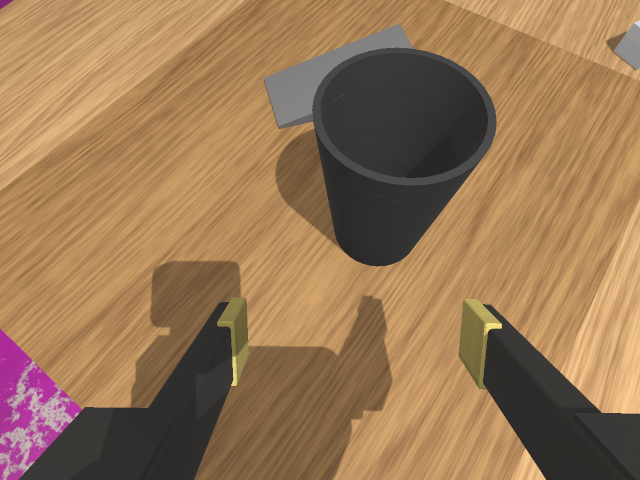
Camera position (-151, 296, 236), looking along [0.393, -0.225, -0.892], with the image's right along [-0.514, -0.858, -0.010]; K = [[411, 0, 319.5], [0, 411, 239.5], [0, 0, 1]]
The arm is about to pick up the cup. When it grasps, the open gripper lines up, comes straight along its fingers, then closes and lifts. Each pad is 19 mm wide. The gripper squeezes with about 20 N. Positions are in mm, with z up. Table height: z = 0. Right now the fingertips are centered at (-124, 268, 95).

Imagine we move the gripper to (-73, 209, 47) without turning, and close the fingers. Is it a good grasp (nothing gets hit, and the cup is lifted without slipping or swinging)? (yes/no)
yes
